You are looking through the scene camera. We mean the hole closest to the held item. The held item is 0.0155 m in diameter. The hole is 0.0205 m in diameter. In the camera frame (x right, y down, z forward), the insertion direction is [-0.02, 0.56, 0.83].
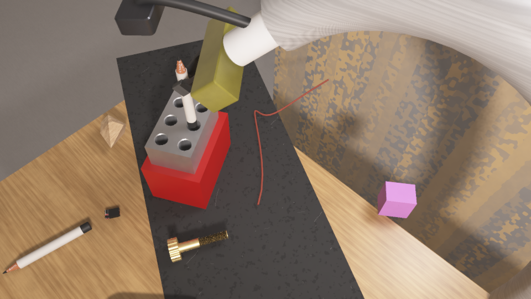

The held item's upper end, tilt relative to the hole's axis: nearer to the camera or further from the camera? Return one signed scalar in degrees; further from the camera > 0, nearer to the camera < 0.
0
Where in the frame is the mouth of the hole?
[193, 125]
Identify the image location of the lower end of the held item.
[192, 124]
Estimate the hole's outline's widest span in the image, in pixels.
13
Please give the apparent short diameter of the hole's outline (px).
10
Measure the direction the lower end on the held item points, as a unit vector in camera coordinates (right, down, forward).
[-0.02, 0.57, 0.82]
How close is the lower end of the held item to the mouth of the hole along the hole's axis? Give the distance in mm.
Unclear from this far: roughly 0 to 53 mm. A closer look would help.
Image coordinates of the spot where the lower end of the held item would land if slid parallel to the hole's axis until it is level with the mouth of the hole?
[192, 125]
